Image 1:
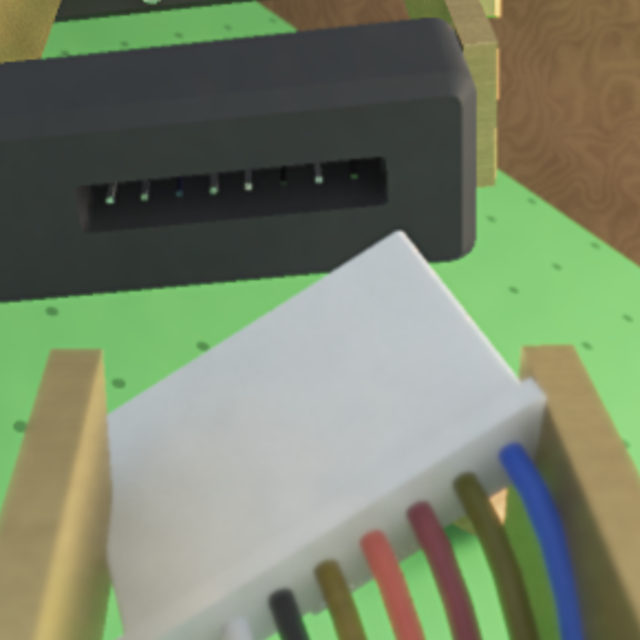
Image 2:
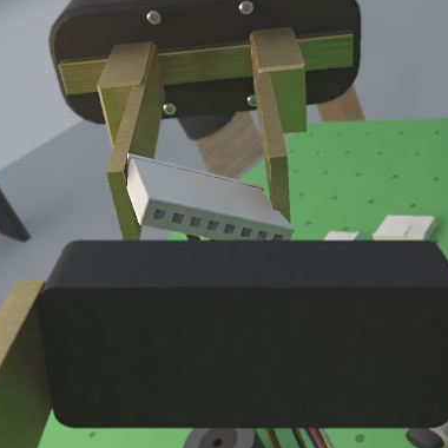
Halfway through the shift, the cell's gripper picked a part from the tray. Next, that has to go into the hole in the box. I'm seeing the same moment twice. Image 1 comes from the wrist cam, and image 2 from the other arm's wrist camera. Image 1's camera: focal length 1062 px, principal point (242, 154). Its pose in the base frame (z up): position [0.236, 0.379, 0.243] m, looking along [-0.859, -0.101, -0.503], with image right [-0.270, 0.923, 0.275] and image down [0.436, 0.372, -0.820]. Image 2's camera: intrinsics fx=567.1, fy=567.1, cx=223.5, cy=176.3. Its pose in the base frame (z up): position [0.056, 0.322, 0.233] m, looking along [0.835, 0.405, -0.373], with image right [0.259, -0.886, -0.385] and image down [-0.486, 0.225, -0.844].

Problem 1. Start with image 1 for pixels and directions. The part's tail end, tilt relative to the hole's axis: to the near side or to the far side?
Near side
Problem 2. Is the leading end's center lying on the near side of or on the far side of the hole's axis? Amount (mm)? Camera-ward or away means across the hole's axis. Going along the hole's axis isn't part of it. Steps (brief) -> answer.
Image 1: leading end at (252, 351), hole at (231, 195)
Image 2: leading end at (221, 227), hole at (233, 296)
Let g be the gap along the axis, d the offset away from image 1's camera, and s the offset to the right in image 1
s ≈ 2.3 mm
In image 1 it looks 15.1 mm out along the axis: 0.57 g + 0.82 d - 0.01 s = 15.1
In image 2 it looks 15.1 mm out along the axis: 0.57 g - 0.82 d - 0.07 s = 15.1
Solving: g = 26.7 mm, d = -0.1 mm
So: Near side, 0.1 mm
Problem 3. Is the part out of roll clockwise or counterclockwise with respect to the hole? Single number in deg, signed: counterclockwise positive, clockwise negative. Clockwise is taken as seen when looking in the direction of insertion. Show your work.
Across its leading end, its midline runs from (93, 452) to (412, 250)
Matched to the hole, that would run from (67, 407) to (425, 299)
So it's rolled about 21° counterclockwise
So: +21
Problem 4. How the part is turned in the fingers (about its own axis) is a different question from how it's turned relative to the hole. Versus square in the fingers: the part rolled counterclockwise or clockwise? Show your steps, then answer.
Across its leading end, its midline runs from (93, 452) to (412, 250)
Square in the fingers, that would run from (64, 390) to (425, 315)
So it's rolled about 27° counterclockwise
So: Counterclockwise
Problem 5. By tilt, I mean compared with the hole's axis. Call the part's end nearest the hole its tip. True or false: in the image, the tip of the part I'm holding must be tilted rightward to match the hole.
True
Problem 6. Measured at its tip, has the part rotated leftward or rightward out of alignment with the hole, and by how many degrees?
Leftward, 17°
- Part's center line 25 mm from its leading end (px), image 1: (348, 552)
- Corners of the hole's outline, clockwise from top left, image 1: (71, 186), (386, 155), (388, 204), (83, 233)
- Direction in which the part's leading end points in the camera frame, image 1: [-0.29, -0.47, 0.84]
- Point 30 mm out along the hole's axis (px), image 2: (231, 219)
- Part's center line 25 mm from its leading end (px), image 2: (193, 182)
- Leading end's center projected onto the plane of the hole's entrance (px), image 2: (220, 296)
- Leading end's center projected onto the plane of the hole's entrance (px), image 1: (250, 195)
